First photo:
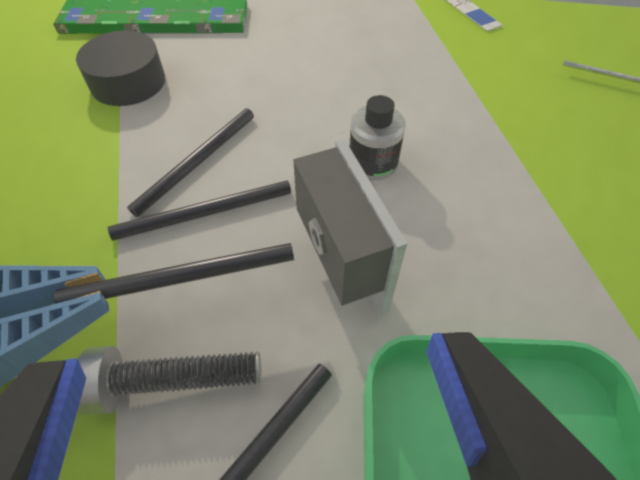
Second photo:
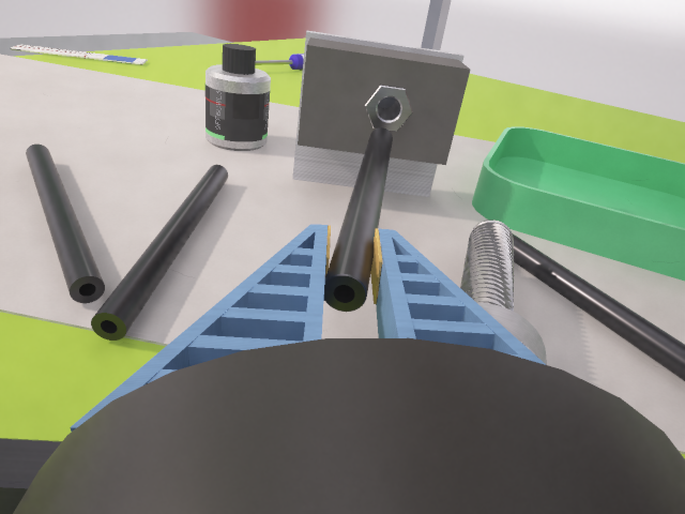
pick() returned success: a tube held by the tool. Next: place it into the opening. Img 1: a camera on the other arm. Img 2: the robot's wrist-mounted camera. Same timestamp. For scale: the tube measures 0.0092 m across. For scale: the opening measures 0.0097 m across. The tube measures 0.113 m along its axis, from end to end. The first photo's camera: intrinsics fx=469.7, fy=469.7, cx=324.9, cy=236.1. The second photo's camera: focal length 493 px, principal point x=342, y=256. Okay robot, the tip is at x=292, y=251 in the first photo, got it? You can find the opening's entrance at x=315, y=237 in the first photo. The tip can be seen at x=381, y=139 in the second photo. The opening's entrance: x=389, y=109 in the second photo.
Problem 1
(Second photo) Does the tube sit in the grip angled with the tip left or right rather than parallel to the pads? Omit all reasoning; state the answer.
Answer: right

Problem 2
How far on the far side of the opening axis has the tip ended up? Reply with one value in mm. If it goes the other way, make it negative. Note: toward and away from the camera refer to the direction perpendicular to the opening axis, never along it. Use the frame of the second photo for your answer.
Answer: 7.4

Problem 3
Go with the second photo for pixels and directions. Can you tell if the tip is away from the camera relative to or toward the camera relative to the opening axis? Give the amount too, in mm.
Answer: away, 7.4 mm

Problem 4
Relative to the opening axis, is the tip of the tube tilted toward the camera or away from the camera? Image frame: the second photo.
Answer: away

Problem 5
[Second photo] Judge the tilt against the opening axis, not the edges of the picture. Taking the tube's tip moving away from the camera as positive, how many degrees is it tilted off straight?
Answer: 3°

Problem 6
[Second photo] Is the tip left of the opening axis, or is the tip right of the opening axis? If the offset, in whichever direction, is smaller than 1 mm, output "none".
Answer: left

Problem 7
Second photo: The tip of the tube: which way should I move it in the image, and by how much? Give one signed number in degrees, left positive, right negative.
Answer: 7°

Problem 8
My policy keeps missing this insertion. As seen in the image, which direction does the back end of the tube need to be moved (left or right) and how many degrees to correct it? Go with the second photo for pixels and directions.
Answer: Right, 7 degrees
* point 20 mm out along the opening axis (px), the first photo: x=276, y=250
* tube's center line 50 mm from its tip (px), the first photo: x=192, y=271
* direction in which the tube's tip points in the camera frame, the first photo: [0.97, -0.19, 0.15]
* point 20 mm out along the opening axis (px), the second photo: x=393, y=122
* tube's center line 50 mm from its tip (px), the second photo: x=370, y=183
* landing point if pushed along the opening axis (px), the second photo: x=379, y=130
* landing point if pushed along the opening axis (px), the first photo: x=313, y=244
